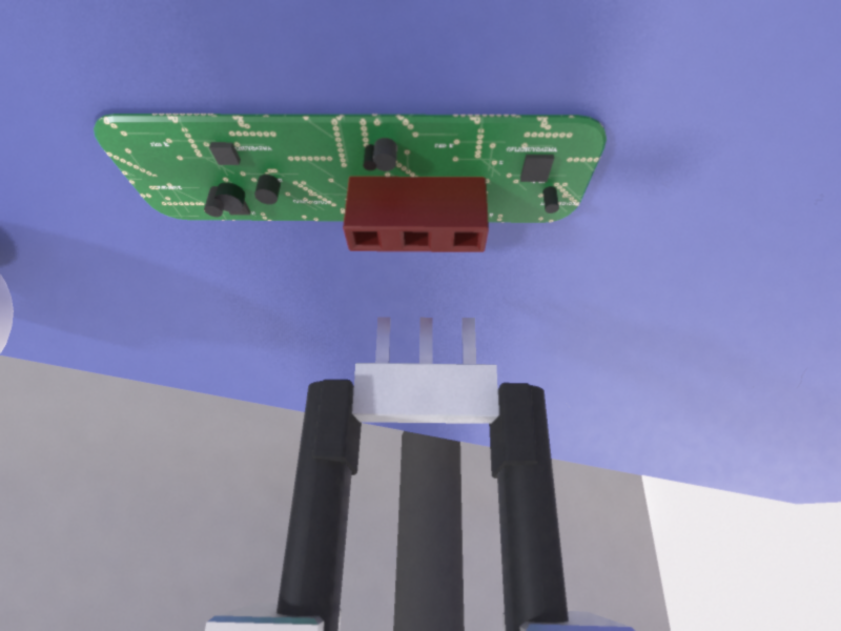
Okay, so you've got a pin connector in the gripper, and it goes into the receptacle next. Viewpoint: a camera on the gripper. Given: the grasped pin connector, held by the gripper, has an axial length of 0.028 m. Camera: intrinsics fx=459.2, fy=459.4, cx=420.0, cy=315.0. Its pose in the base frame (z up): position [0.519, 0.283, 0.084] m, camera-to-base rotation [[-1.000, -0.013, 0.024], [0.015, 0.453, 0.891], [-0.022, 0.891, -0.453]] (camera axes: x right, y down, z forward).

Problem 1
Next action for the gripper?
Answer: Tilt the pin connector's back end 6 degrees closer to the camera, pivoting on its leading end. Shift the pin connector 3 mm left and 28 mm closer to the camera. Then push it straight in.
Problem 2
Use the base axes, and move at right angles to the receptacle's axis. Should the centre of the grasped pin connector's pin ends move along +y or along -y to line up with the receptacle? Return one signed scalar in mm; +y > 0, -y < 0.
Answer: -28
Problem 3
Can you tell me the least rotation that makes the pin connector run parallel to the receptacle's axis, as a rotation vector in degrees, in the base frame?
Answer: [6, 1, 0]
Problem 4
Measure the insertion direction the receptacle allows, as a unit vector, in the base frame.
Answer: [0.00, 0.00, -1.00]
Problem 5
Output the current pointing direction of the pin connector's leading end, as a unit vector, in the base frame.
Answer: [0.01, -0.10, -1.00]
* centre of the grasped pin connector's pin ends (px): (426, 319)
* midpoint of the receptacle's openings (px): (415, 241)
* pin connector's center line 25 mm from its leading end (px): (425, 406)
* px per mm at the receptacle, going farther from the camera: 2.5
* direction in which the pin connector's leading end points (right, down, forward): [0.01, -0.93, 0.36]
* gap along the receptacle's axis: 7 mm
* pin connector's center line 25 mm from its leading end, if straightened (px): (424, 404)
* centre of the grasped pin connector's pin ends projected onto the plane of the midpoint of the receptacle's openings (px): (426, 298)
